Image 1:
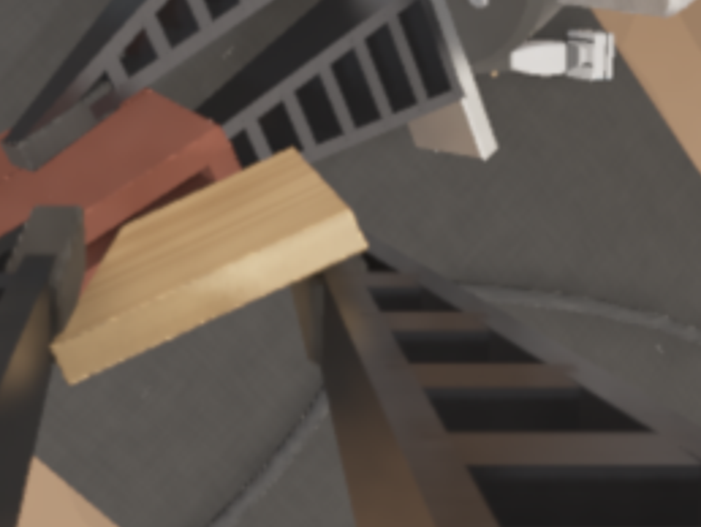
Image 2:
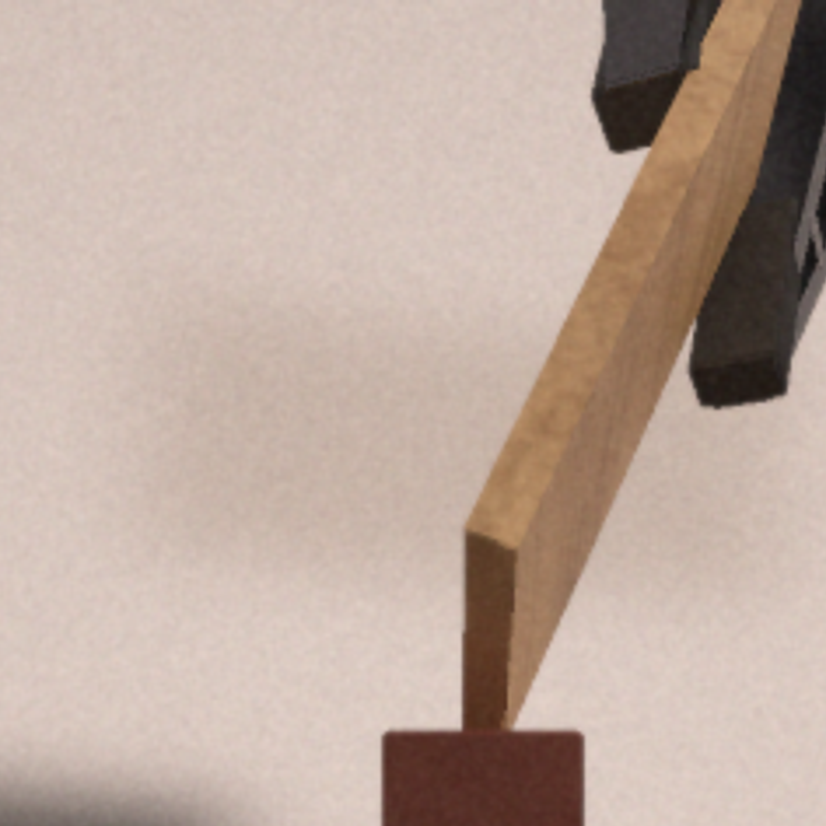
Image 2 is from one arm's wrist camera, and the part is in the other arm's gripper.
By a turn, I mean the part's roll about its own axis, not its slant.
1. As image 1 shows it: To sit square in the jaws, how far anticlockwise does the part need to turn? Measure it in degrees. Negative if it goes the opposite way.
-25.0
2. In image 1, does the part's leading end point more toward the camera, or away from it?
away
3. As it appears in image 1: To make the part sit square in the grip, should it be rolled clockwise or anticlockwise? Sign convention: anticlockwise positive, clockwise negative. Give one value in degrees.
-25.0
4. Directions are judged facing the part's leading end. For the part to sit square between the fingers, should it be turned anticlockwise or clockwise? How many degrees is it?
25.0 degrees anticlockwise
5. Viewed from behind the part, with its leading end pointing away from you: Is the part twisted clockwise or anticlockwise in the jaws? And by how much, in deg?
25.0 degrees anticlockwise
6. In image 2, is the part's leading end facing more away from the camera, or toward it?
toward
